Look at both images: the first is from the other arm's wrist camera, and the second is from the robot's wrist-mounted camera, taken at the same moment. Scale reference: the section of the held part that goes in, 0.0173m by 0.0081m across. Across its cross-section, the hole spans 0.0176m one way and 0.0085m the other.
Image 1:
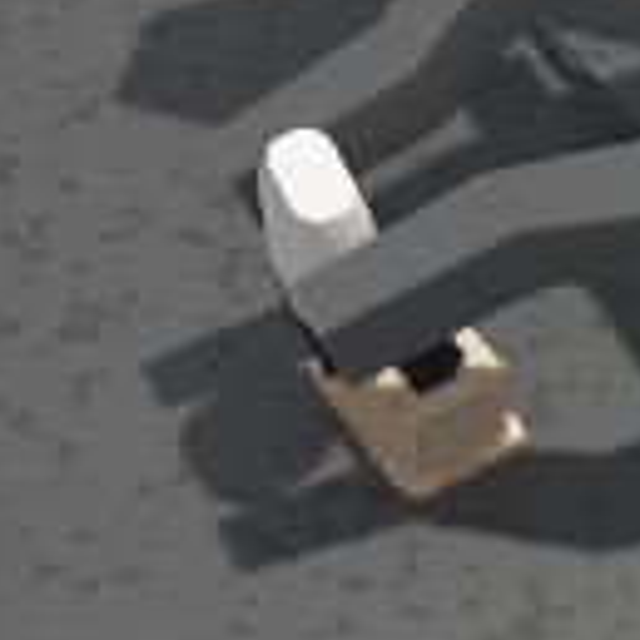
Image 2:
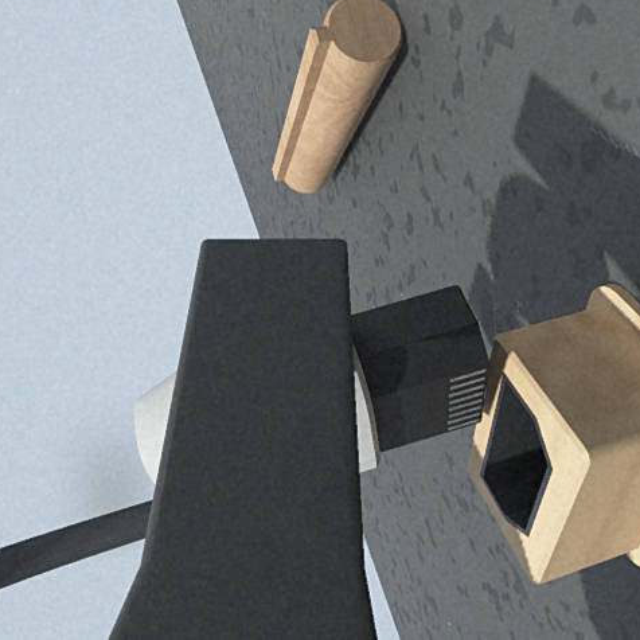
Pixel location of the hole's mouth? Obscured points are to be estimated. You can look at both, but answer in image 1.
(412, 338)

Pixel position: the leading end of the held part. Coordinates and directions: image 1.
(330, 321)

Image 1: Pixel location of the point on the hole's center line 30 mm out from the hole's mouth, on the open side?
(401, 182)

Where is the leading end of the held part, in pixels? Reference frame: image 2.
(470, 362)

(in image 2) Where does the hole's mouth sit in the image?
(514, 464)

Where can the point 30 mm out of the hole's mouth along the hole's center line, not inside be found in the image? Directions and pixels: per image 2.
(233, 554)

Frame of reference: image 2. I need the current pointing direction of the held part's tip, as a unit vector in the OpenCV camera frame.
[0.96, -0.27, 0.05]

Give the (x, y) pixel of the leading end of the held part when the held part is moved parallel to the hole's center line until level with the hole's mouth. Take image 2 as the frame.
(484, 358)

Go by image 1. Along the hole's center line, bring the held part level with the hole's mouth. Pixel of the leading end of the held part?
(330, 329)

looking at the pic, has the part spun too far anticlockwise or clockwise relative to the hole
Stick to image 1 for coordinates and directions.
clockwise

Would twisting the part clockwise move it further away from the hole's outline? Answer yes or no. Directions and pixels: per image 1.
Yes

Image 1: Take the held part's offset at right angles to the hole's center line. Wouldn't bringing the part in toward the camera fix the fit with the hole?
Yes

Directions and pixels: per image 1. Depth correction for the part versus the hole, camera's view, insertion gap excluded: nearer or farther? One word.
nearer

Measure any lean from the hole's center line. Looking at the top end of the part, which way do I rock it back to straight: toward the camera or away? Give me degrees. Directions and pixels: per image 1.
Away from the camera, 9°

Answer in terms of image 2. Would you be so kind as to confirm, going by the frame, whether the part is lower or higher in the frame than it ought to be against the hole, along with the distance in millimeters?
Higher, 11.2 mm

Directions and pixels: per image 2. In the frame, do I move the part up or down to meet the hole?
down
